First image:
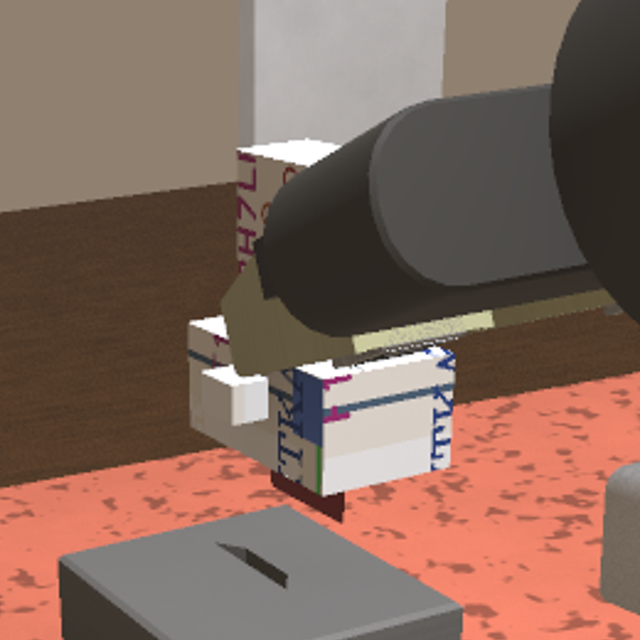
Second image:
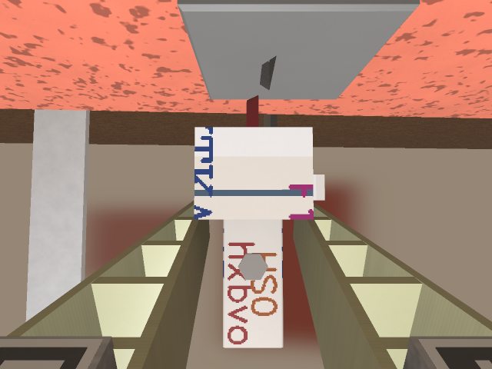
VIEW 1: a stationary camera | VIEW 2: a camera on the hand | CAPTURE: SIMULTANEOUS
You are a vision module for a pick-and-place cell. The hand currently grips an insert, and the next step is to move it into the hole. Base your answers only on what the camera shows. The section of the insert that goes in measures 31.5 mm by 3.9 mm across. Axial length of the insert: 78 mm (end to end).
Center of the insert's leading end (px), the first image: [313, 503]
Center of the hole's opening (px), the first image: [257, 563]
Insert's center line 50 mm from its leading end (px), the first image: [315, 286]
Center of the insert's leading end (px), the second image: [251, 108]
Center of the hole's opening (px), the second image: [266, 75]
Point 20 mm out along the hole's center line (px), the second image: [266, 122]
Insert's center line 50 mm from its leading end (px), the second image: [251, 245]
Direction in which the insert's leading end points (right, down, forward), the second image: [0.00, -1.00, 0.05]
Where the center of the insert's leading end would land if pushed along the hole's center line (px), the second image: [251, 59]
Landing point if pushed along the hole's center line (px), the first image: [312, 577]

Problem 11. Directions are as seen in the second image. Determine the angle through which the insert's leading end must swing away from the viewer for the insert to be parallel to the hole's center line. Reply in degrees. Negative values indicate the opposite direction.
+0.5

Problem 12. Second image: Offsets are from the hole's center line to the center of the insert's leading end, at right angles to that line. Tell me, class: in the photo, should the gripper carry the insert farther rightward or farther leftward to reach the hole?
It should carry it farther rightward.

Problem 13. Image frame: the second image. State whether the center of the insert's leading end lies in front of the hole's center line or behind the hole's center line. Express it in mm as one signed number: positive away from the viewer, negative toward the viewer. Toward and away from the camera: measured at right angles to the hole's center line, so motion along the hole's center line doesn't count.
-14.4

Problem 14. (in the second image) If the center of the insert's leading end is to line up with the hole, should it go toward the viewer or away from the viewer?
Away

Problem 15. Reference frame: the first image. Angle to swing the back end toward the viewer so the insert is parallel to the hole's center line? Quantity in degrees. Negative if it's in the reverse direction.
+0.4
